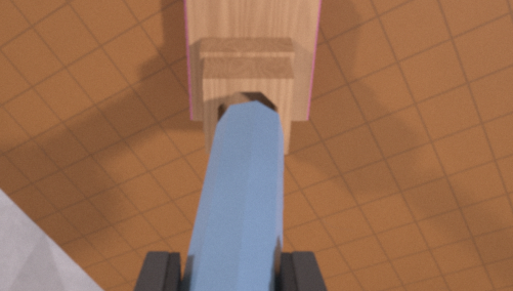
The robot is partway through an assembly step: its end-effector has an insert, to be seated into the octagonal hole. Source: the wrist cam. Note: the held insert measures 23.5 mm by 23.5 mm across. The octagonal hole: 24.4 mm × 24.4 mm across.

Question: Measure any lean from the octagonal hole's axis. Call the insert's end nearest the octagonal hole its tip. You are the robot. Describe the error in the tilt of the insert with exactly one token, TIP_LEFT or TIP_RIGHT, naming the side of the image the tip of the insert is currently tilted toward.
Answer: TIP_RIGHT
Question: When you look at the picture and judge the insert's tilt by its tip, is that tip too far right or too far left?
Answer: The tip is too far right.
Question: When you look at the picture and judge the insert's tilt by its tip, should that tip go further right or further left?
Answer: The tip should go further left.
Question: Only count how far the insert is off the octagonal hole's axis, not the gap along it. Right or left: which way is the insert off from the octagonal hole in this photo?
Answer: It's off to the right.
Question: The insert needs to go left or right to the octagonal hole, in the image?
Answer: Left
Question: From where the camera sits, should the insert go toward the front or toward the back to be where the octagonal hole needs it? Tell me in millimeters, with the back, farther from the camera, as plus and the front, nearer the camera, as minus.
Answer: +4.9 mm
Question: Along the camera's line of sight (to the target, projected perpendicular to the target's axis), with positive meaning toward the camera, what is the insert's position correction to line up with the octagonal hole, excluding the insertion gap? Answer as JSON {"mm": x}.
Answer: {"mm": -4.9}
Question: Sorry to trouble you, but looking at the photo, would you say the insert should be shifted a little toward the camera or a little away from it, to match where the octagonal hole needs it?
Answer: away
